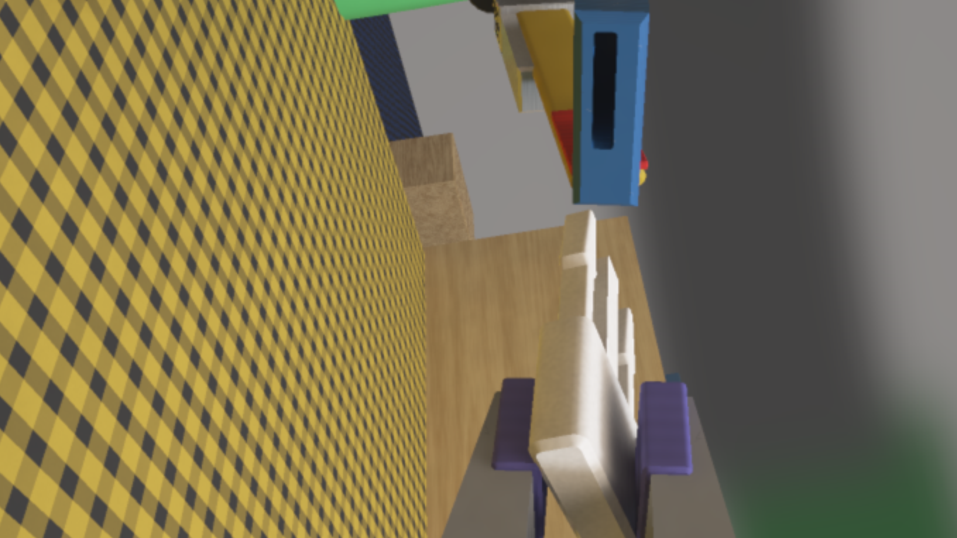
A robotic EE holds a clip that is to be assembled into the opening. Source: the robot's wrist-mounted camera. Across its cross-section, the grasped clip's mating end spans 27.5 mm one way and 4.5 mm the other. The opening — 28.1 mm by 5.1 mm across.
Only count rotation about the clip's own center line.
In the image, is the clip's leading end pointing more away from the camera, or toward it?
away
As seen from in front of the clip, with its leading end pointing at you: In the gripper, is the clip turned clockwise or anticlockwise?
clockwise
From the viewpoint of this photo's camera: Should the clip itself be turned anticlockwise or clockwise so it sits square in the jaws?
clockwise
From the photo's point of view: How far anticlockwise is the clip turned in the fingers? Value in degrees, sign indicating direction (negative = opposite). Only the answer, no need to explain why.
18
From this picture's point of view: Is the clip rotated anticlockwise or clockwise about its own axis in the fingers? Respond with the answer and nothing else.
anticlockwise
